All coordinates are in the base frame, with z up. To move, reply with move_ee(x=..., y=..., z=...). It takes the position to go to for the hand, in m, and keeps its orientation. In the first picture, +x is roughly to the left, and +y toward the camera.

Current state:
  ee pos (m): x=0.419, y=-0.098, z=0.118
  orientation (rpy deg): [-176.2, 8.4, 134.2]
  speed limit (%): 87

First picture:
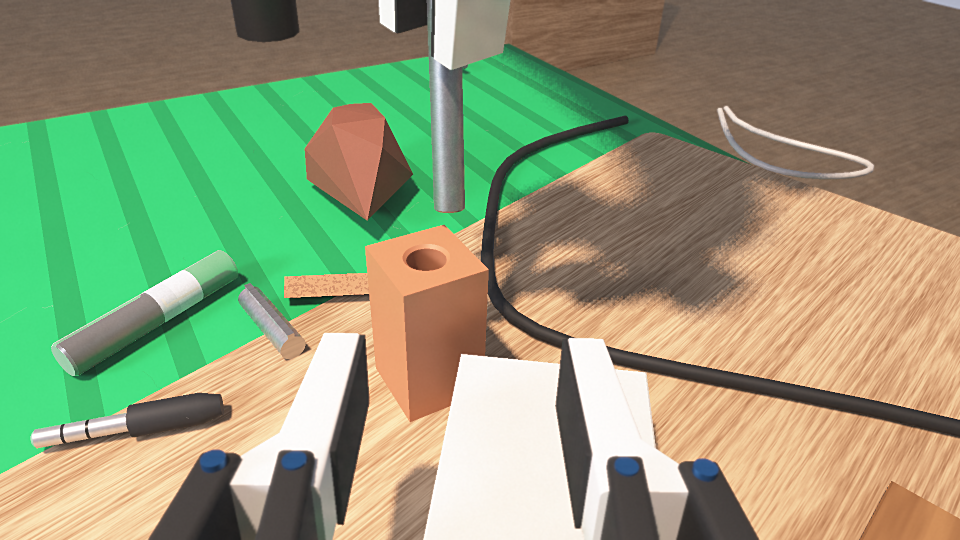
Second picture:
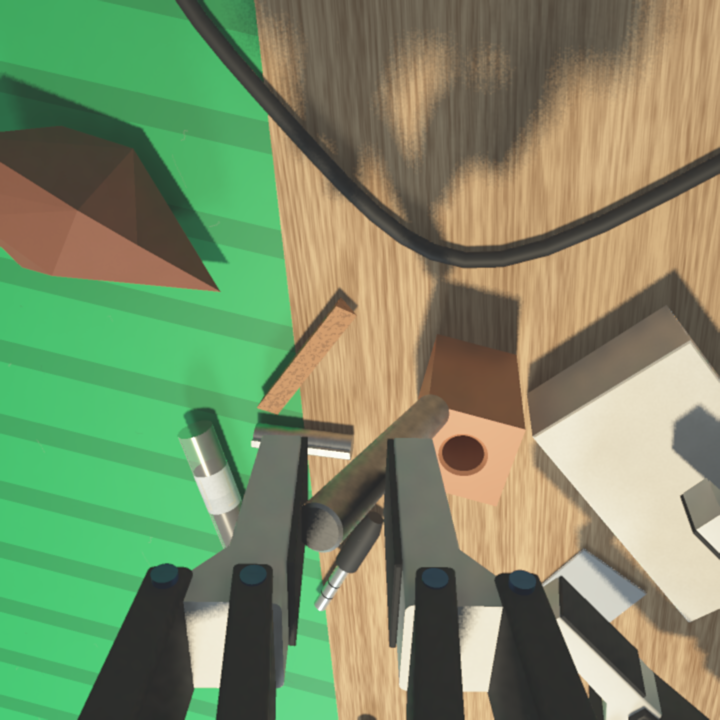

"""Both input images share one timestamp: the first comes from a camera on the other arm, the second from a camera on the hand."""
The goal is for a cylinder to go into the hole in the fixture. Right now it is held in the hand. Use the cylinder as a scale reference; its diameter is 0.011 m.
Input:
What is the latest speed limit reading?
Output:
87%
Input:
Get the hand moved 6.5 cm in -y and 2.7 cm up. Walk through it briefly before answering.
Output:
Now at x=0.419, y=-0.098, z=0.118
Move by x=0.000, y=-0.065, z=0.027
x: 0.419 + 0.000 = 0.419
y: -0.098 - 0.065 = -0.163
z: 0.118 + 0.027 = 0.145
So: move_ee(x=0.419, y=-0.163, z=0.145)
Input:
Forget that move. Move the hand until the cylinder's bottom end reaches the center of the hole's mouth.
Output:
move_ee(x=0.425, y=-0.077, z=0.111)
